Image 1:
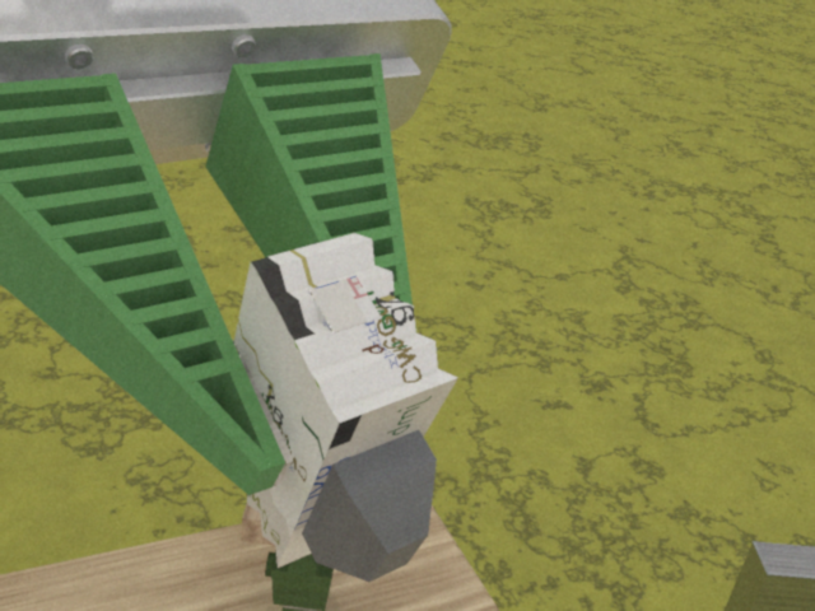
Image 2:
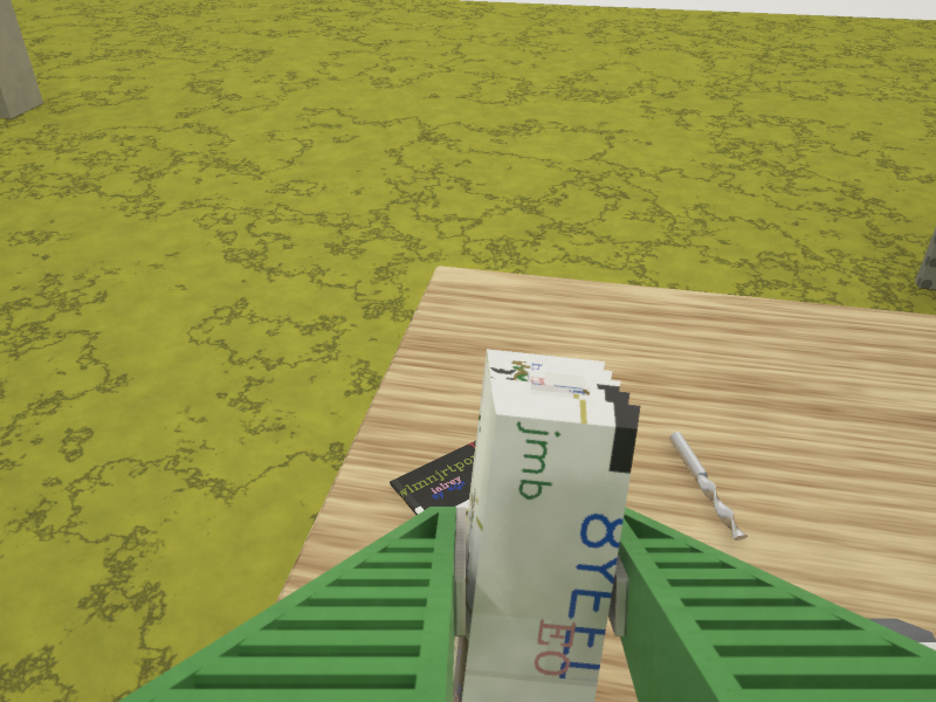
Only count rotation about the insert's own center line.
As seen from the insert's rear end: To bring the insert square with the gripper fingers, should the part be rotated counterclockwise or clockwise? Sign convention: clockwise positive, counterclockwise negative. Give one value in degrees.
-6

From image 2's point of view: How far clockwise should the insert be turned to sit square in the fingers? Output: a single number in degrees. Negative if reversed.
-6

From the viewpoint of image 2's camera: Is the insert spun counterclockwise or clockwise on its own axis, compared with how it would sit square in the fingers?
Clockwise

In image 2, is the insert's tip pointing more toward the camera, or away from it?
Away

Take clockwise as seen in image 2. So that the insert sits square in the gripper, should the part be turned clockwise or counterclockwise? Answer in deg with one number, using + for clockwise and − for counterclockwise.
-6
